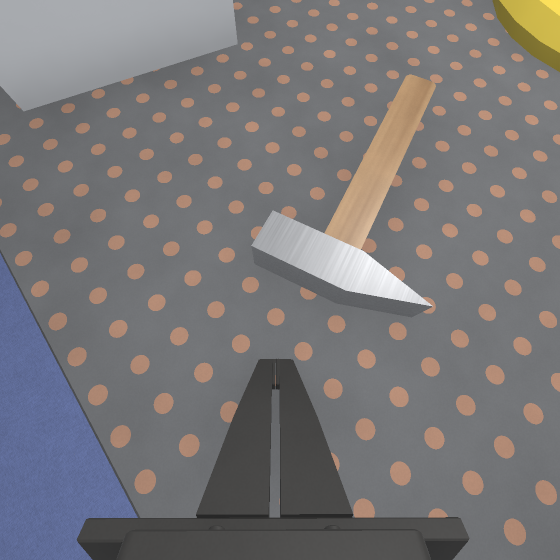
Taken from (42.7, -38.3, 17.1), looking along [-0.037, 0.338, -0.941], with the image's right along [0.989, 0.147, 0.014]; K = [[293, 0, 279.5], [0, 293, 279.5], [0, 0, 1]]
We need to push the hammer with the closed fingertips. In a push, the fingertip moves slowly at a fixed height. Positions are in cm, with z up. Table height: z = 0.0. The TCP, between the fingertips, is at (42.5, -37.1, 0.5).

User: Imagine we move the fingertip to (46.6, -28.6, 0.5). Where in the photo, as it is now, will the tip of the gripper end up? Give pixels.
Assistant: (358, 234)

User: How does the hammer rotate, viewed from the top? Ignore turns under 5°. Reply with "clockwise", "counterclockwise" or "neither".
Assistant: counterclockwise

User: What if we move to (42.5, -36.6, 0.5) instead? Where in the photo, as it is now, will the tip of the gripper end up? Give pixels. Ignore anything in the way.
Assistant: (277, 352)

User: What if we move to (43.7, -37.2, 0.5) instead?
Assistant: (296, 366)

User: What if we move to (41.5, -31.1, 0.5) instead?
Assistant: (273, 259)

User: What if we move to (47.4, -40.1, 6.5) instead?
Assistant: (414, 467)
